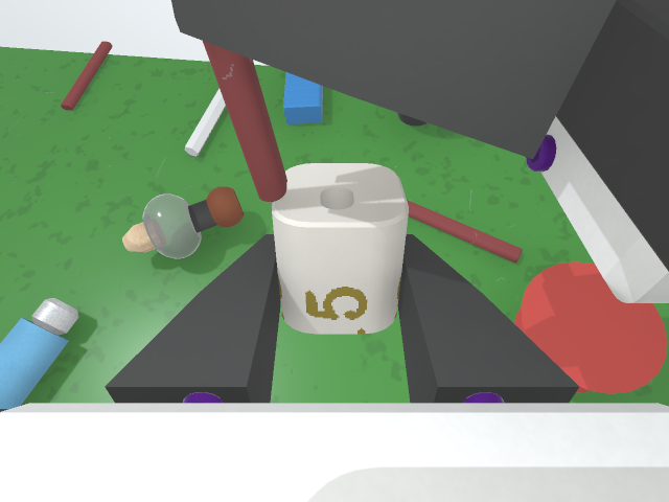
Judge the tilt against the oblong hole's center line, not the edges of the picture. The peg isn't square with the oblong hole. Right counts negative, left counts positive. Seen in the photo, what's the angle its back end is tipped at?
9.6°

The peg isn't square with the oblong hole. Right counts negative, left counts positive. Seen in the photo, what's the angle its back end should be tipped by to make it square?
-9.6°

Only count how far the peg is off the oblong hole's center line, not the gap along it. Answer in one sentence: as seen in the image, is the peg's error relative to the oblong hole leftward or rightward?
Its error is leftward.

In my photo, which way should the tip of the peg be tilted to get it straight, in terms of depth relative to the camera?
Toward the camera
